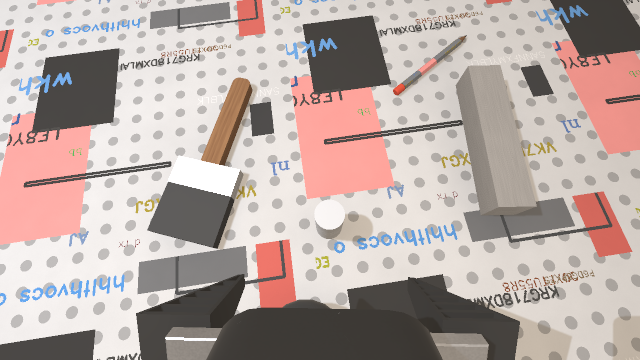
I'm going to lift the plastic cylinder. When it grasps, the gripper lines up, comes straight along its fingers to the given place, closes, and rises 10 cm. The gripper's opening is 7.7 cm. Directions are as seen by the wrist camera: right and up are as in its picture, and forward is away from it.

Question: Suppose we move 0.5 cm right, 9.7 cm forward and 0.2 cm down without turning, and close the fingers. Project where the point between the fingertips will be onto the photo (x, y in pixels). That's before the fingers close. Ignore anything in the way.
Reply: [330, 243]

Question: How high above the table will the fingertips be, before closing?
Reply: 2.5 cm

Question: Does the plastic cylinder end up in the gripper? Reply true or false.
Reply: false
